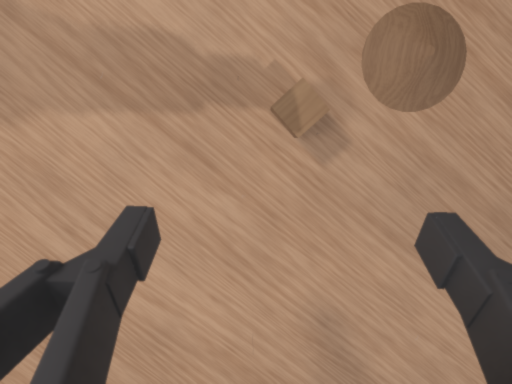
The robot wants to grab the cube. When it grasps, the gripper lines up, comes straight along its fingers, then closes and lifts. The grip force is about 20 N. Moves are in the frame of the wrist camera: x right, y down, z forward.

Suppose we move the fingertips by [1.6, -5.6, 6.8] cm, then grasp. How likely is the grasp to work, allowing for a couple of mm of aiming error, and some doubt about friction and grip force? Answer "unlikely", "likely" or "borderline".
unlikely
